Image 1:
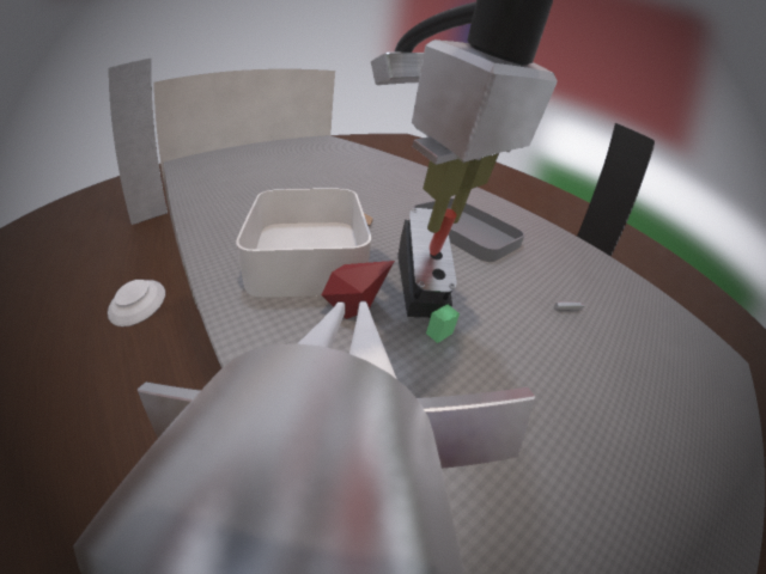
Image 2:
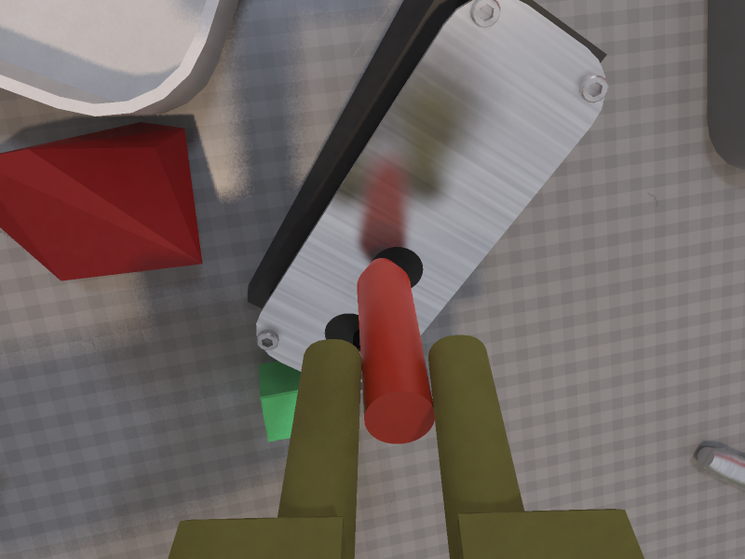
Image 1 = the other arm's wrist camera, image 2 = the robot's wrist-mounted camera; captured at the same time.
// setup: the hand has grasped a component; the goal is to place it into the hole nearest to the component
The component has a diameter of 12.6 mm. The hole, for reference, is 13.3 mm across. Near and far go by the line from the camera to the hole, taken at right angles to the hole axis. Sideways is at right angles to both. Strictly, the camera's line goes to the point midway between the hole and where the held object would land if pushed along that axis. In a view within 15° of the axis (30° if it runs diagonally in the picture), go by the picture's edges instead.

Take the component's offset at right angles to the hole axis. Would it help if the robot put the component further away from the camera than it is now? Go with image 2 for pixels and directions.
Yes
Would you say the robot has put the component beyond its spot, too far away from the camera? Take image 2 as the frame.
No
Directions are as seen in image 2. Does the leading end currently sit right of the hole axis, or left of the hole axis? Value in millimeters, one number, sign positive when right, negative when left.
-4
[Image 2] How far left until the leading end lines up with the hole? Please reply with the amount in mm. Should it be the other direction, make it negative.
-4
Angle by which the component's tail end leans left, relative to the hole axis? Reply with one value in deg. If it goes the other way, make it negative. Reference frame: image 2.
-3
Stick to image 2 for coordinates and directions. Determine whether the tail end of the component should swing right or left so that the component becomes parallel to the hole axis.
Left
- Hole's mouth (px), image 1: (436, 254)
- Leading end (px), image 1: (432, 252)
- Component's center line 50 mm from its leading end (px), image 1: (449, 214)
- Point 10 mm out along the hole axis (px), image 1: (438, 248)
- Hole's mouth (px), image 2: (396, 269)
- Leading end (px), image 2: (381, 269)
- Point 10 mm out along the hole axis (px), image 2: (398, 291)
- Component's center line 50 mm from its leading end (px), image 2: (398, 411)
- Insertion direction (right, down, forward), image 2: [0.00, -0.53, 0.85]
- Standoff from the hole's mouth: 3 mm
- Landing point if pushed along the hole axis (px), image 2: (381, 263)
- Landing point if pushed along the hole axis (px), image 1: (432, 254)
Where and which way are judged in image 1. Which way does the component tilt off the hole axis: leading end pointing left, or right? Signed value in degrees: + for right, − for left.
-1
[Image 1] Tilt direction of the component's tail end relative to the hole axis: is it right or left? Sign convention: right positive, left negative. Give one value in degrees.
+1
